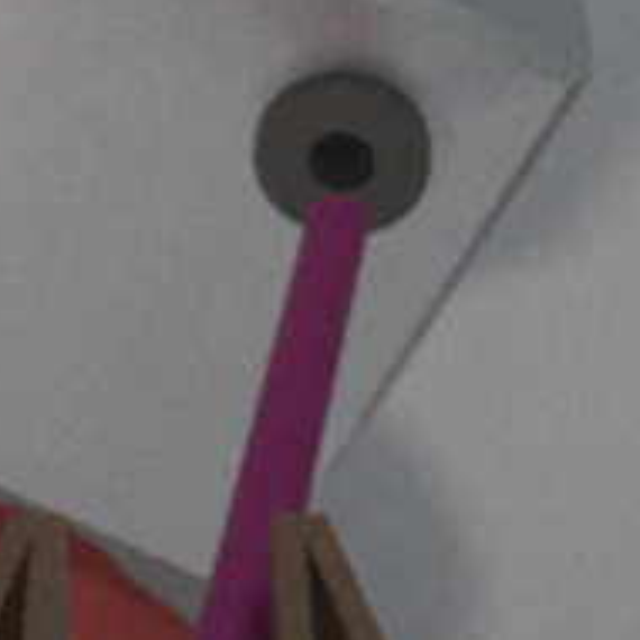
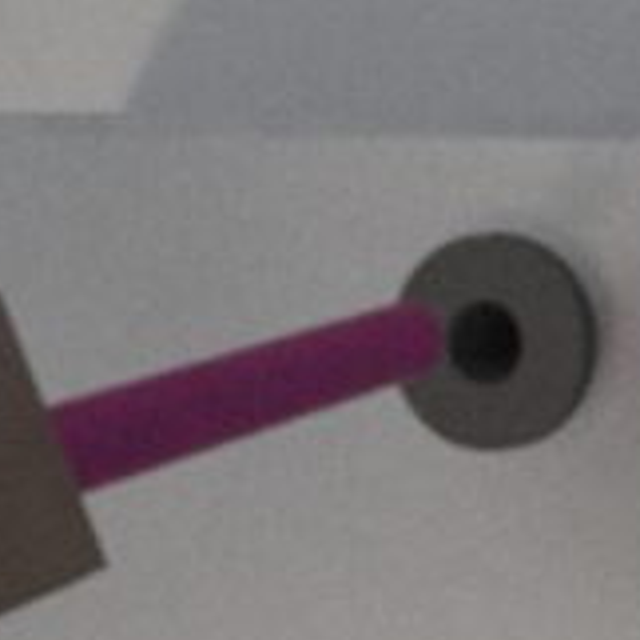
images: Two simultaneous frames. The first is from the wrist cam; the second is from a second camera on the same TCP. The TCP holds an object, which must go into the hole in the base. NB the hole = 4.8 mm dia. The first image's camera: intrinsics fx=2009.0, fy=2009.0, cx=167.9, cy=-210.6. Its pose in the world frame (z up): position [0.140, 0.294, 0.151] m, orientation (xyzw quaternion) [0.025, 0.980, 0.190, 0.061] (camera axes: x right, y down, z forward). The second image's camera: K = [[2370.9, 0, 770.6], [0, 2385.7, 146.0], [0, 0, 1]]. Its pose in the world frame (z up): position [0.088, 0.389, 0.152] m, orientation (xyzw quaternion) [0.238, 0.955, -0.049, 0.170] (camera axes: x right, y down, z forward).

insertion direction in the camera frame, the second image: [0.35, 0.01, 0.94]
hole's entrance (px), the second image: (485, 343)
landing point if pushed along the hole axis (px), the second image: (480, 330)
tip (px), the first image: (338, 219)
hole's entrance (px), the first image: (341, 162)
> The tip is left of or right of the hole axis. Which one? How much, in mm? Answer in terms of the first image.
0.0 mm
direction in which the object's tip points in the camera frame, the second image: [0.42, -0.11, 0.90]
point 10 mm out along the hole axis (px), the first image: (337, 248)
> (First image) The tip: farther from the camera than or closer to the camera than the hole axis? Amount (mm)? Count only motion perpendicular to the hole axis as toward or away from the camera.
0.8 mm closer
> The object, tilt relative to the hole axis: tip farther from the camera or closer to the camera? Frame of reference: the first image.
closer
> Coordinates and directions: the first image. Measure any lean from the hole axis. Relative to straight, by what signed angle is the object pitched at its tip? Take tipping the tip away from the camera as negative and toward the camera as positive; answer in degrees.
+5°
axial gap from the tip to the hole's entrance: 8.0 mm
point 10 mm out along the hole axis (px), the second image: (395, 355)
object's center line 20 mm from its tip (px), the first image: (283, 444)
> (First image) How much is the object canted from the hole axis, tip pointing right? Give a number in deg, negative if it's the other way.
7
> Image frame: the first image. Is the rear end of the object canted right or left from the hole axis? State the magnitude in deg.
7° left
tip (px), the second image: (409, 339)
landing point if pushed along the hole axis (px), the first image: (342, 152)
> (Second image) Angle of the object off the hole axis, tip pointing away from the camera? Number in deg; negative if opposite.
-5
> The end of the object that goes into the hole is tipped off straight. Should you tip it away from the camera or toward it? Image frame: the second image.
away
